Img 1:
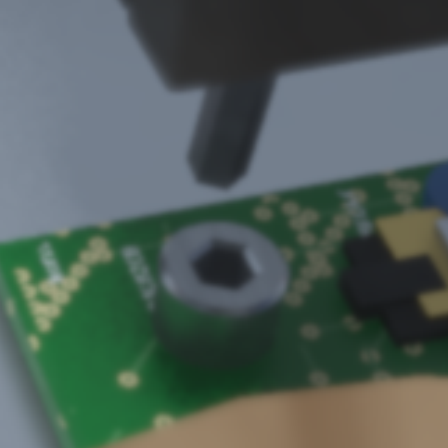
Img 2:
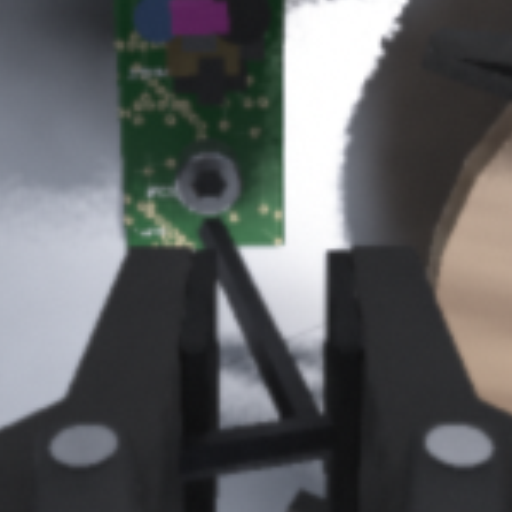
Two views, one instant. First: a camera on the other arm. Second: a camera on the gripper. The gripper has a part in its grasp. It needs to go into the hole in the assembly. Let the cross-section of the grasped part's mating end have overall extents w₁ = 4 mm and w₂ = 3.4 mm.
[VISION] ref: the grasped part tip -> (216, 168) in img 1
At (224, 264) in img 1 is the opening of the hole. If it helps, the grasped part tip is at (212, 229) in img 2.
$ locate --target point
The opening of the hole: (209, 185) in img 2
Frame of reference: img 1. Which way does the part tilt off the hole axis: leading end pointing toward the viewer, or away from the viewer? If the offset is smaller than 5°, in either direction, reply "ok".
Away
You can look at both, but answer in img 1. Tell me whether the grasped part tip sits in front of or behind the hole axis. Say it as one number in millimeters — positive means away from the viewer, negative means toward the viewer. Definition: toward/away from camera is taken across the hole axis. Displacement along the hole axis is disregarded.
-1
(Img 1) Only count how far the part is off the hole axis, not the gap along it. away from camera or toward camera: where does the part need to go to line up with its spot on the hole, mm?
away from camera, 1 mm
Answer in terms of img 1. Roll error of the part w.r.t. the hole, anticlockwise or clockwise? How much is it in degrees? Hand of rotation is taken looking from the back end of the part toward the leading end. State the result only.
0.0°
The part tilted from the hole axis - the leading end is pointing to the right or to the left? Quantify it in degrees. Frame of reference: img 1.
Left, 4.4°
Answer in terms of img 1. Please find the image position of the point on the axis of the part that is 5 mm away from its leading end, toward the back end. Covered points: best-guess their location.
(230, 120)
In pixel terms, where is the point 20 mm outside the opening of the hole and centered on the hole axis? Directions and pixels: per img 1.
(264, 37)
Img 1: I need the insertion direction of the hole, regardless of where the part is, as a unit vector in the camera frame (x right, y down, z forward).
[-0.01, 0.68, 0.73]
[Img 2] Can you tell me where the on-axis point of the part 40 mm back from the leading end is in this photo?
(300, 416)
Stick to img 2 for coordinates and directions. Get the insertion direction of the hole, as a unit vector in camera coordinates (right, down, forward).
[-0.08, -0.34, 0.94]
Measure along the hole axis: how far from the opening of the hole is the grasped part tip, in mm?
9 mm
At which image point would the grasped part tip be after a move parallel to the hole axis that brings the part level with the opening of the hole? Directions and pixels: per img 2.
(209, 198)
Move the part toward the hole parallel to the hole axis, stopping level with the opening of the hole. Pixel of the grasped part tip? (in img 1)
(199, 269)
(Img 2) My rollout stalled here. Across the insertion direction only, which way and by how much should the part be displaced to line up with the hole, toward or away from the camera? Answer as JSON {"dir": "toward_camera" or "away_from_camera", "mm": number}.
{"dir": "toward_camera", "mm": 2}
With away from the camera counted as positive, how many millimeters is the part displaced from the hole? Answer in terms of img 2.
2 mm
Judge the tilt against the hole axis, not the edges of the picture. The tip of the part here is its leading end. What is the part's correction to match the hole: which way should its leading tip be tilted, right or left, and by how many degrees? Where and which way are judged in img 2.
Right, 9.6 degrees
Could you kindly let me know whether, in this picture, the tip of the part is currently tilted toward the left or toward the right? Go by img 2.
The tip is tilted toward the left.
